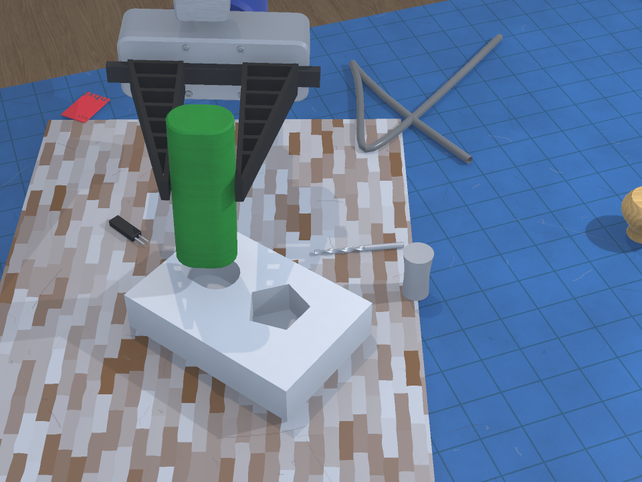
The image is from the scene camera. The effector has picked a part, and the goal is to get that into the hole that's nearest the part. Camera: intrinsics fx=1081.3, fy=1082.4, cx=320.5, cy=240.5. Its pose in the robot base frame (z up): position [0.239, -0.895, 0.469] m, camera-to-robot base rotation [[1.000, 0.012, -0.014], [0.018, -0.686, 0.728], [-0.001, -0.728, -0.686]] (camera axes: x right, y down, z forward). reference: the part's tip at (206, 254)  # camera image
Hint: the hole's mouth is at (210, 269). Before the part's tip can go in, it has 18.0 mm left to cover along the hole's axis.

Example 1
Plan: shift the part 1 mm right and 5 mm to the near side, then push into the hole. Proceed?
No. That move goes the wrong way. Tilt the part's rear end 2 degrees left, pivoting on its tip. Turn it 37 degrees clockwise, as seen from its rear end. Move the part 1 mm right and 5 mm to the far side. Then push it straight in.

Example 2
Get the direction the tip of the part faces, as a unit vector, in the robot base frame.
[-0.04, 0.01, -1.00]

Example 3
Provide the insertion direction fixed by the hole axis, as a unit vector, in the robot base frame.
[0.00, 0.00, -1.00]

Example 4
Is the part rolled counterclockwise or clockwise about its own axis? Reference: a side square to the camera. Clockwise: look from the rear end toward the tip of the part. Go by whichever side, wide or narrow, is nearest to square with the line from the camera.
clockwise

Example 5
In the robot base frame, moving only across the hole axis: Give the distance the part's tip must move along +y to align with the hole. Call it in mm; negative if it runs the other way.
5

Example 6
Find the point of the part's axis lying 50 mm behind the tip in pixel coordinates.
(203, 191)

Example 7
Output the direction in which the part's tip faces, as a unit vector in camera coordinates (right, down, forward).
[-0.04, 0.72, 0.70]

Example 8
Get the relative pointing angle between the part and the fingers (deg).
90 degrees

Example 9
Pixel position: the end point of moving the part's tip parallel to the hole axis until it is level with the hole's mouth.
(209, 275)
